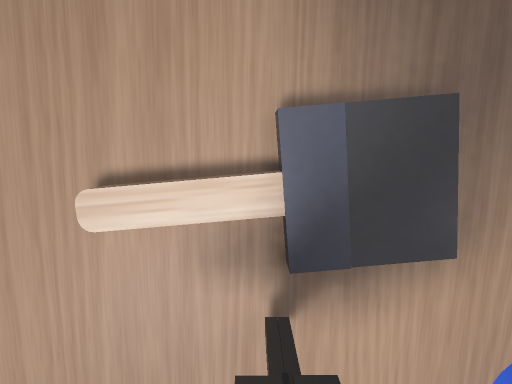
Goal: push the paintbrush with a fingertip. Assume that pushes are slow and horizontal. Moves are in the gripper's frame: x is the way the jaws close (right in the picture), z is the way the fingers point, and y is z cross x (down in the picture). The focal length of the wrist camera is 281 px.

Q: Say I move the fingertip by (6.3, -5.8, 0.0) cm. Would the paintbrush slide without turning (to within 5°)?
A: No

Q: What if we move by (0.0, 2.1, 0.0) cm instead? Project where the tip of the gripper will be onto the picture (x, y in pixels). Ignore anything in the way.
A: (276, 367)
